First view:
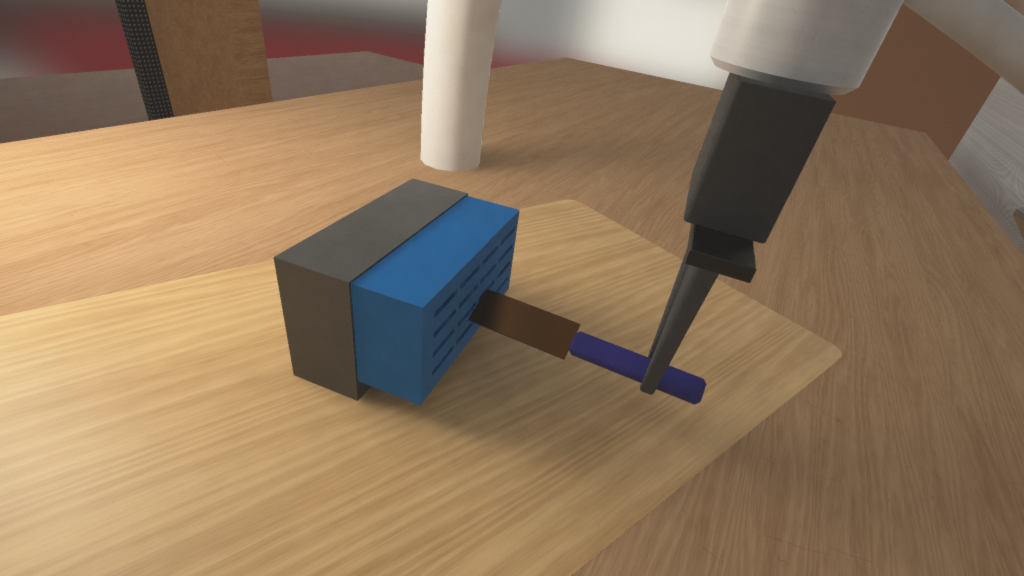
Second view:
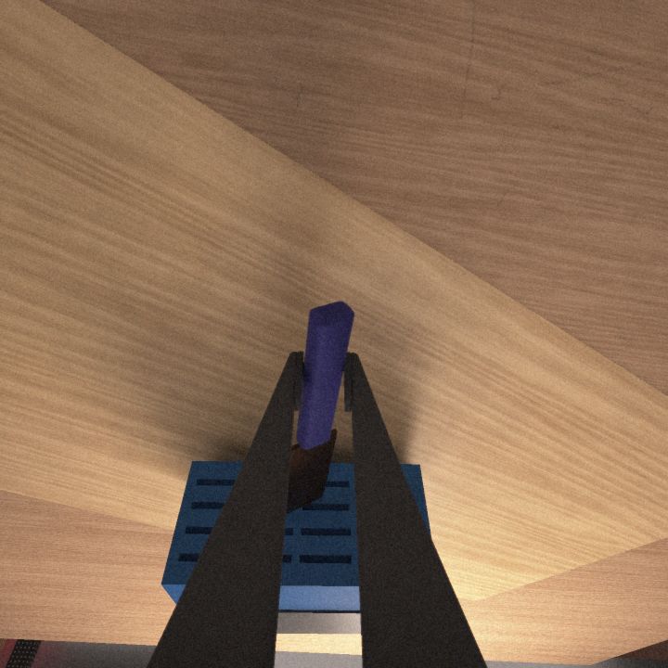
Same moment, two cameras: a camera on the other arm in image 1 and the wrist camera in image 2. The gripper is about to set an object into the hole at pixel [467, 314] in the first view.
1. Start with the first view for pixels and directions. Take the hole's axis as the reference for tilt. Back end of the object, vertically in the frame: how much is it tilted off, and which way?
3.3°, down
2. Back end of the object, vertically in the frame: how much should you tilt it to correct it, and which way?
3.3°, up
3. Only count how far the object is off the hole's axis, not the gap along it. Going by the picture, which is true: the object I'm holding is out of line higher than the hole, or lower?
higher
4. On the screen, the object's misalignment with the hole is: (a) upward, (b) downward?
(a) upward
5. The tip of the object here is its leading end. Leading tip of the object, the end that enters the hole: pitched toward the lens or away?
Away
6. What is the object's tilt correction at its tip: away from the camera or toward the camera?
The tip needs 4.0° toward the camera.
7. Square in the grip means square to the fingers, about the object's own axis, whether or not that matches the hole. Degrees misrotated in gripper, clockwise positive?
-29.4°
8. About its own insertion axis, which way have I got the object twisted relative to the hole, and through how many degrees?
Counterclockwise, through 29.4 degrees.
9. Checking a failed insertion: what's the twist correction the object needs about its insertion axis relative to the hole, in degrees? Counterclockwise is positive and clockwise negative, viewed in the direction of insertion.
-29.4°
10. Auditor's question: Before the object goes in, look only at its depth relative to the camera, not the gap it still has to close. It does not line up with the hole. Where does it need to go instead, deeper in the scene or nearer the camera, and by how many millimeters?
Nearer the camera, 10.1 mm
